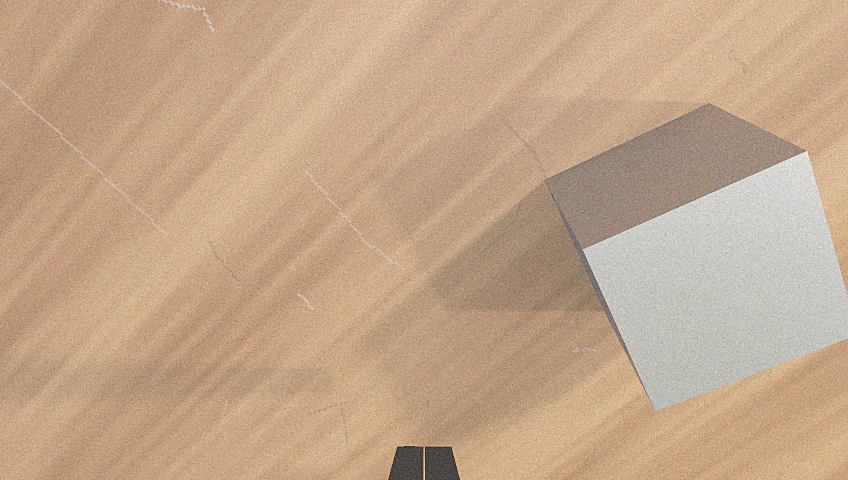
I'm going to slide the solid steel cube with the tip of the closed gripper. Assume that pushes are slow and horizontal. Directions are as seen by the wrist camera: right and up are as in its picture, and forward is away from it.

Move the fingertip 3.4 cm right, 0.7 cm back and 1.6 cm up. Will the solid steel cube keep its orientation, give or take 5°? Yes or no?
No
